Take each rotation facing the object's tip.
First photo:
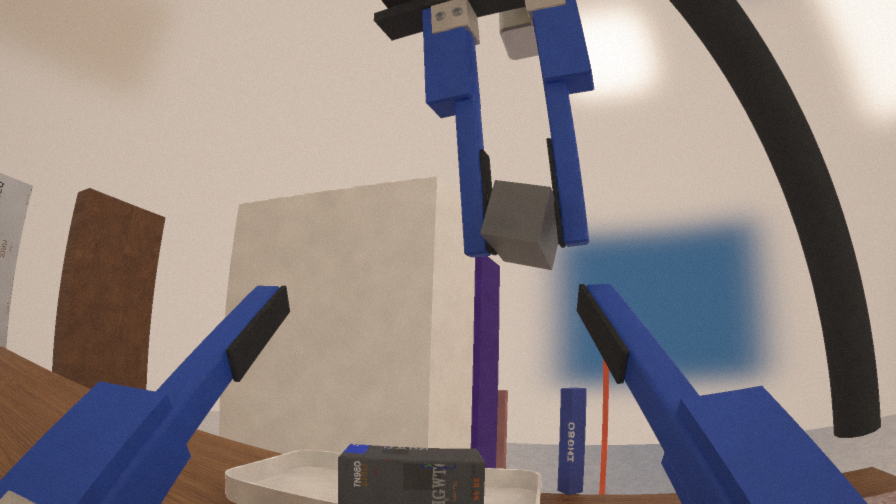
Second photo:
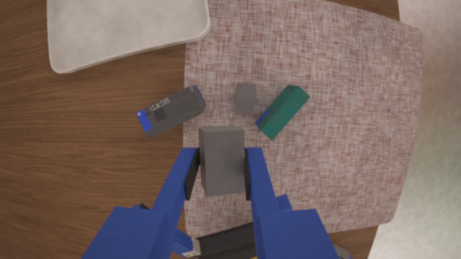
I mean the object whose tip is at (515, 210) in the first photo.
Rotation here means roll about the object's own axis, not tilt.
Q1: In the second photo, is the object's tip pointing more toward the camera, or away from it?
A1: Away
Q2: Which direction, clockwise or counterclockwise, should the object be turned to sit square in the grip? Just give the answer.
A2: Counterclockwise
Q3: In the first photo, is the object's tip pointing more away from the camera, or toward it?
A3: Toward
